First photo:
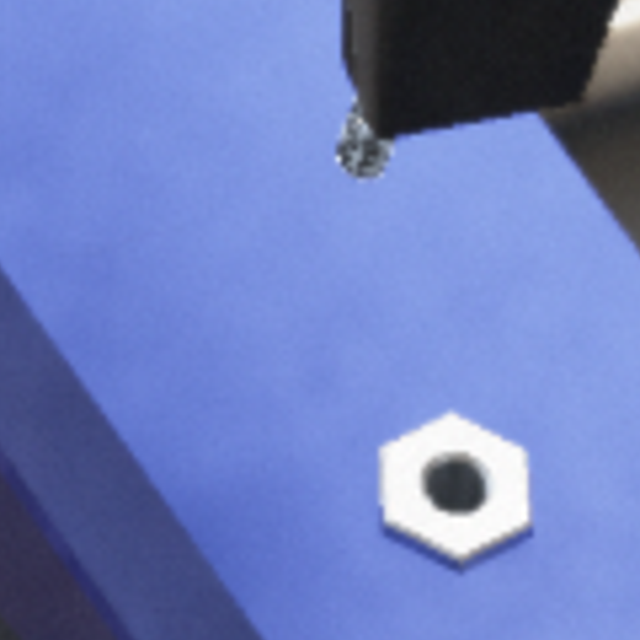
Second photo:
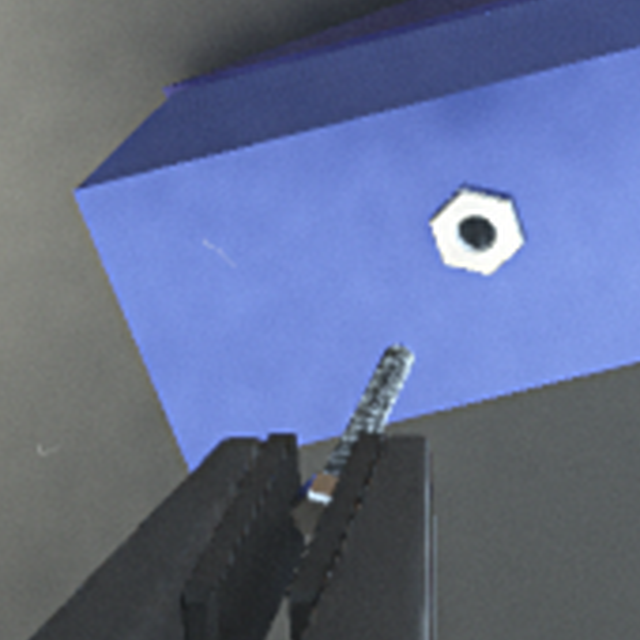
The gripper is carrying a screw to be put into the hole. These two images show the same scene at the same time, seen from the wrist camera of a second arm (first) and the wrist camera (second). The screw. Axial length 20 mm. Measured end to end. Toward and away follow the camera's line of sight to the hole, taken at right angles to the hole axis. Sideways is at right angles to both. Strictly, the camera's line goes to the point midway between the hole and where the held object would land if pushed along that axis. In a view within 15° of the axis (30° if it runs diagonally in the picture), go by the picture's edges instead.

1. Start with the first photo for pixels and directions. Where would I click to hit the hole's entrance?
[456, 483]
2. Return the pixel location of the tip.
[360, 159]
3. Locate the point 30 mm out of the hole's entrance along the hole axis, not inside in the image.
[484, 235]
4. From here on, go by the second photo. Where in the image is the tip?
[399, 356]
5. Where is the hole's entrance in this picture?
[476, 234]
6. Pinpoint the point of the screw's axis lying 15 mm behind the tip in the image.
[341, 474]
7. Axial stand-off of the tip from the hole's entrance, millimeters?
39.8 mm
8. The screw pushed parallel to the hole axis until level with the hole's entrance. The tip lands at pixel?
[474, 173]
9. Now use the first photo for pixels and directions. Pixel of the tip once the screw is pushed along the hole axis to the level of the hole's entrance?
[345, 506]
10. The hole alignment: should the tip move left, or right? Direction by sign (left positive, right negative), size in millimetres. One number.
-7.5
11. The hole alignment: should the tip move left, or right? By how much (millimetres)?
right, 7.5 mm
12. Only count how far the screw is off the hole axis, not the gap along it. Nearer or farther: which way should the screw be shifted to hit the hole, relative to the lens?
Farther
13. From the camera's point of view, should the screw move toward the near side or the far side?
Toward the far side.
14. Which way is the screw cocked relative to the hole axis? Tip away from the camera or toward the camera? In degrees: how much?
Can't tell exactly from this view: somewhere between 25° toward and 15° away. I'd look again from closer, or from another side.
